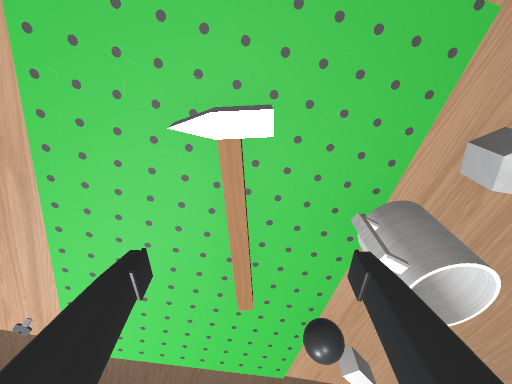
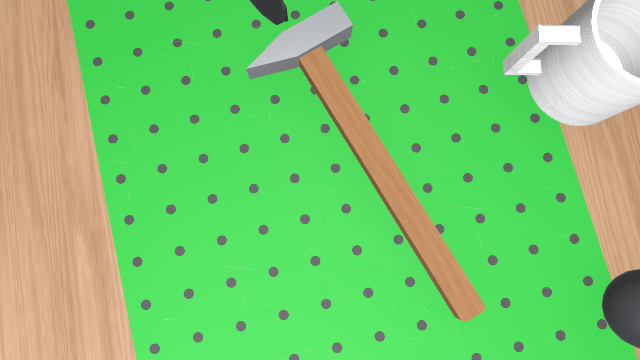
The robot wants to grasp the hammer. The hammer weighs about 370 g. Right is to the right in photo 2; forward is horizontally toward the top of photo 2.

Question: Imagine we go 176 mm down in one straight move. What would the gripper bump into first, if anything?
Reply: The table
